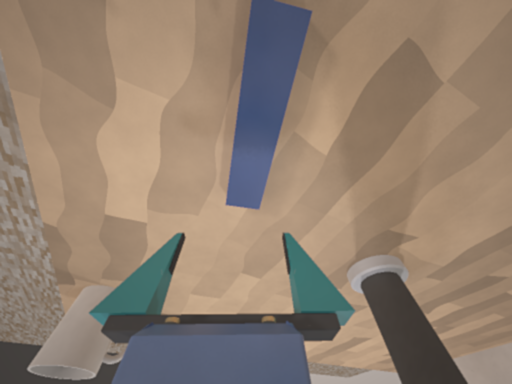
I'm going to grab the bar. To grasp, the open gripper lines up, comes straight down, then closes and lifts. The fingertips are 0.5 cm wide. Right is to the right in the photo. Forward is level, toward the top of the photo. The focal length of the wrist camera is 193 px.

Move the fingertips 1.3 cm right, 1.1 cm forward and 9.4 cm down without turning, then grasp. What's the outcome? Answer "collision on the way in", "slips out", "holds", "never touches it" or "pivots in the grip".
holds

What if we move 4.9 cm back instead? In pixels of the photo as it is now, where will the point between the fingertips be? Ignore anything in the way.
[238, 278]

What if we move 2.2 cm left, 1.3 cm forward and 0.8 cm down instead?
[197, 210]

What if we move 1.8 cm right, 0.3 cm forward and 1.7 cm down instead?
[261, 212]

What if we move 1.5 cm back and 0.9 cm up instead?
[234, 262]

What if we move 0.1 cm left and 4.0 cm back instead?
[236, 271]

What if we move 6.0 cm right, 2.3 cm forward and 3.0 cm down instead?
[325, 175]

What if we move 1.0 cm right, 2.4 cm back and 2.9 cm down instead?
[251, 227]

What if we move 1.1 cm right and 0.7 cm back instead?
[252, 242]
